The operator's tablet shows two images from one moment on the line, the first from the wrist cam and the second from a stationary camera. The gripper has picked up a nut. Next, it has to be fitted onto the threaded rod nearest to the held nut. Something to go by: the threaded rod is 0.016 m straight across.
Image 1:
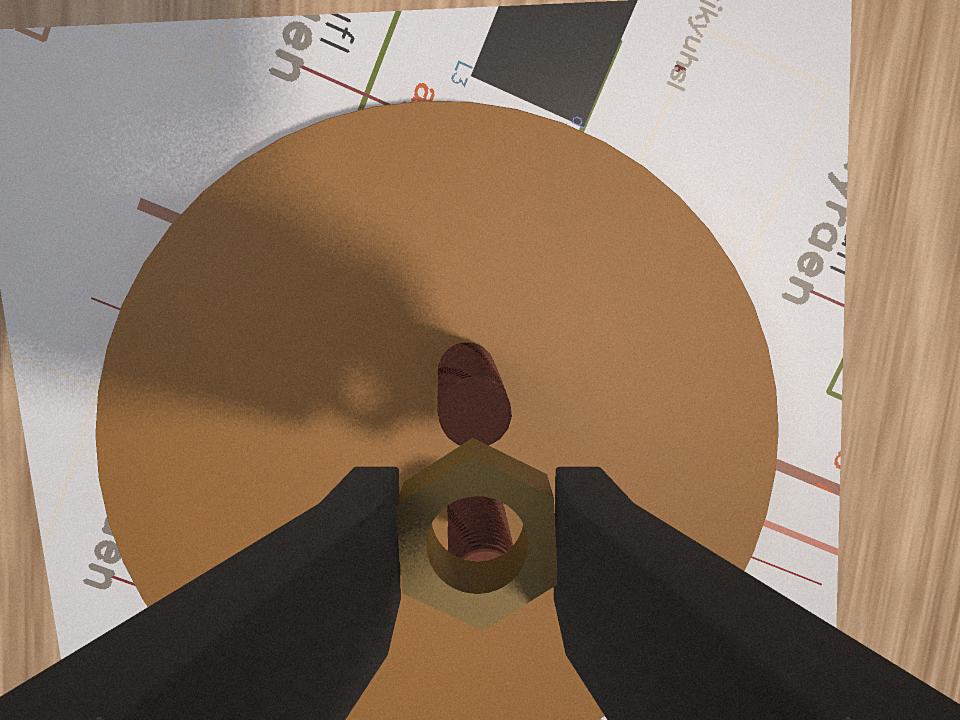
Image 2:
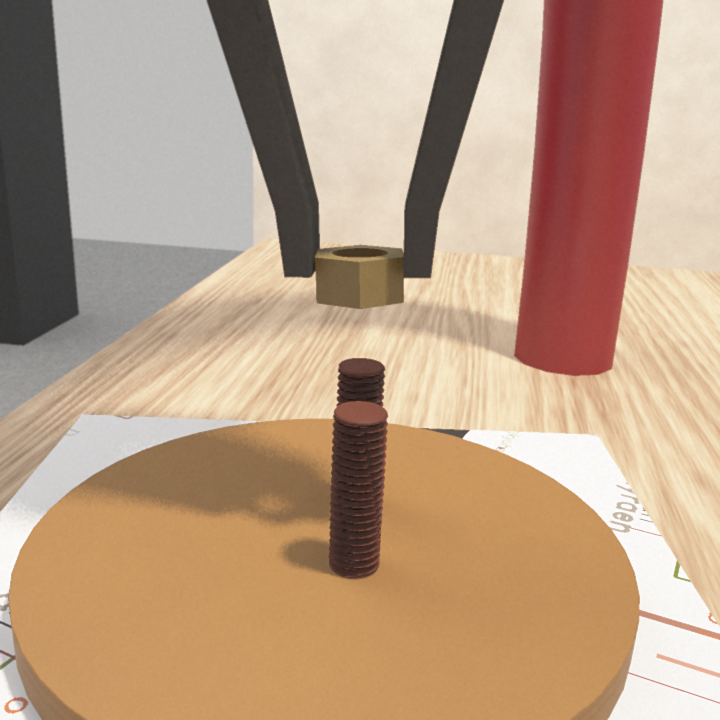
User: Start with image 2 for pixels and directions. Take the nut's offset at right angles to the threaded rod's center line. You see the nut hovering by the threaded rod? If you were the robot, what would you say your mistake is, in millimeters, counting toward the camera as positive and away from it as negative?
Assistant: +12.7 mm

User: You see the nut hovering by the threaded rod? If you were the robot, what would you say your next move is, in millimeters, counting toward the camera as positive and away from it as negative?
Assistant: -12.7 mm

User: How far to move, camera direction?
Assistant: 12.7 mm away from the camera.

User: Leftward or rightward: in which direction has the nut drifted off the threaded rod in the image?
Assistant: Leftward

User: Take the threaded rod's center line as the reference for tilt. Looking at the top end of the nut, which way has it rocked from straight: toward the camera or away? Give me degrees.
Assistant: Away from the camera, 2°

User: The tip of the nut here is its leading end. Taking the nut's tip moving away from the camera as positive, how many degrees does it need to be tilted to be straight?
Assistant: 2°

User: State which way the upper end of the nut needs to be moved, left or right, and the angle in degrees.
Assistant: Right, 3 degrees
